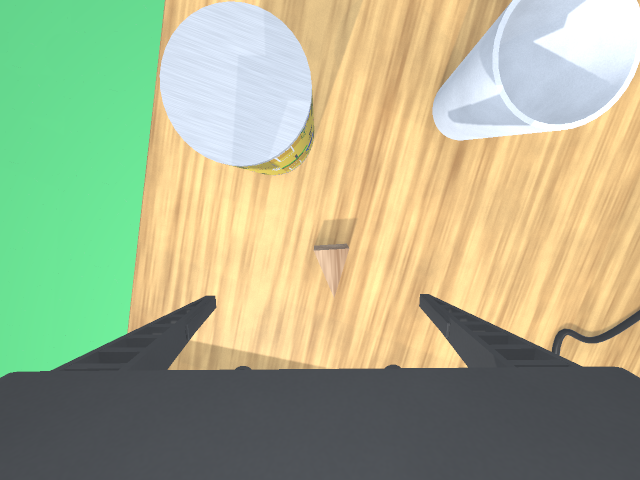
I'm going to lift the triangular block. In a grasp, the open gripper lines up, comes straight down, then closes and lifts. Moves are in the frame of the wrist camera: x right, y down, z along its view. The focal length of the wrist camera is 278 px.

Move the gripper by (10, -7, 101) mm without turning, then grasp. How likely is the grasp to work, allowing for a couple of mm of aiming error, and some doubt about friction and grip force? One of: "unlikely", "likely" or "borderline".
unlikely

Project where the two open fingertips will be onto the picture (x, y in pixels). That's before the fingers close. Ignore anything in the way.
(271, 268) and (390, 267)

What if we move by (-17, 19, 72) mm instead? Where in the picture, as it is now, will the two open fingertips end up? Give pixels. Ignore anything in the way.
(228, 305) and (363, 304)

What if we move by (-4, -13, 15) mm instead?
(219, 272) and (403, 271)

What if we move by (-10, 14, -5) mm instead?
(191, 333) and (403, 331)

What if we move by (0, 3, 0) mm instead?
(216, 306) and (419, 305)

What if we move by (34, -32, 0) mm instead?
(284, 238) and (487, 237)

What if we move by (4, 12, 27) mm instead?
(239, 312) and (409, 311)

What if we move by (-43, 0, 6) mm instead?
(139, 298) and (334, 297)

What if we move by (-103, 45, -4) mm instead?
(3, 395) and (213, 393)
